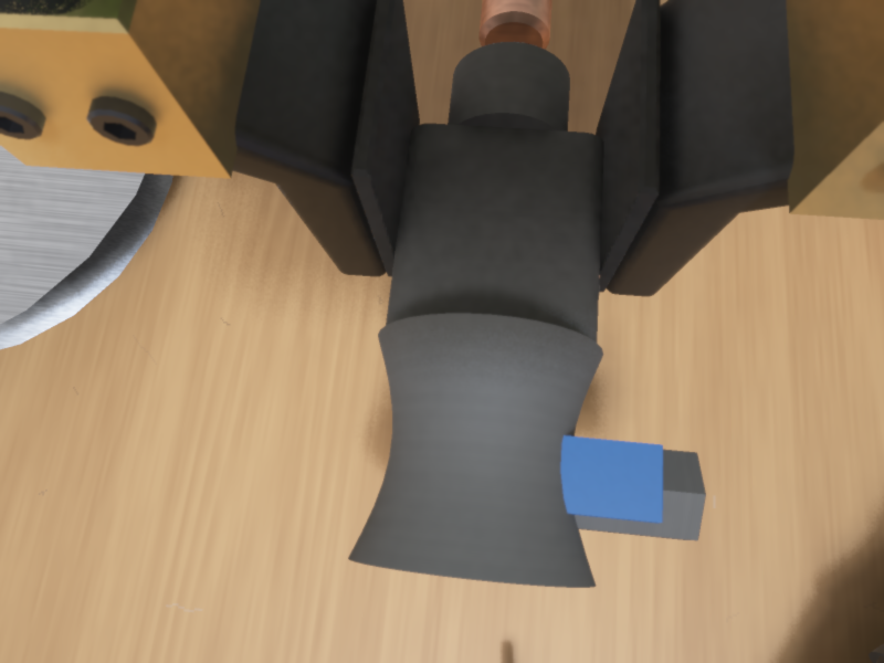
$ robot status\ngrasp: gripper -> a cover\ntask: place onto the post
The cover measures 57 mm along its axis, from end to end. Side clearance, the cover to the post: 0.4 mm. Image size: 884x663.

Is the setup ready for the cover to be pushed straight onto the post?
Yes. It's lined up and straight, so guide it straight on.
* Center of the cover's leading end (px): (511, 81)
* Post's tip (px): (513, 43)
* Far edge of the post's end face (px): (512, 63)
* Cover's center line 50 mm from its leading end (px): (476, 494)
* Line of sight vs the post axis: 50°
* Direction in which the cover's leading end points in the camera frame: [0.10, -0.95, 0.28]
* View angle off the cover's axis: 52°
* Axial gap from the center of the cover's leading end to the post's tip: 5.6 mm
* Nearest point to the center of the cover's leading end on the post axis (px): (510, 80)
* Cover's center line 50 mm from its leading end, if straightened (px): (478, 495)
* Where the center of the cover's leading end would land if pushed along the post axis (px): (514, 44)
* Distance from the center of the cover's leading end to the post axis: 0.1 mm
